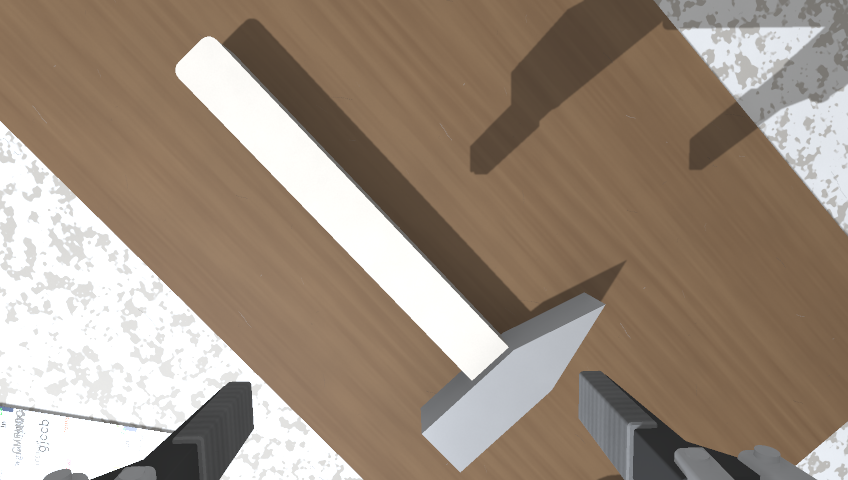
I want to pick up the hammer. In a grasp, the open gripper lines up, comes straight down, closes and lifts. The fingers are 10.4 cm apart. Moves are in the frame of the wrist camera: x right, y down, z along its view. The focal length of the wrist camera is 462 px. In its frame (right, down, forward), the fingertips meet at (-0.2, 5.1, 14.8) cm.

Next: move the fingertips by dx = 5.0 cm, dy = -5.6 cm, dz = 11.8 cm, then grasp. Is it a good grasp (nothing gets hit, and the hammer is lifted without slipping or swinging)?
No
